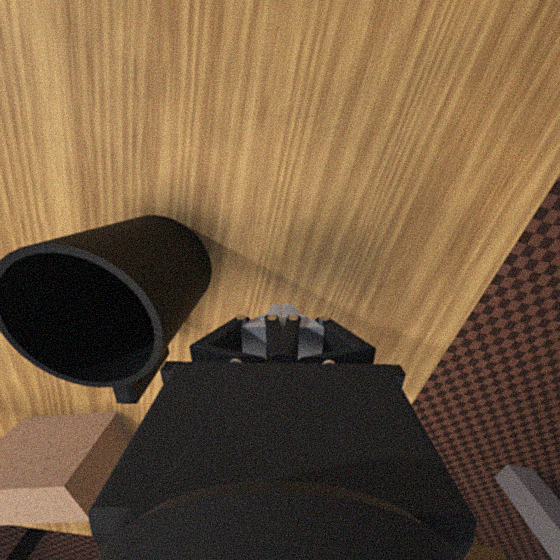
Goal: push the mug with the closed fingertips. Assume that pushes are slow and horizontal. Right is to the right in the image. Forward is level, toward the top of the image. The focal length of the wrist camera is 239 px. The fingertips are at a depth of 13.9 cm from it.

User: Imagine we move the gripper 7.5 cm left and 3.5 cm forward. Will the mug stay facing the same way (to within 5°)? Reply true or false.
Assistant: false
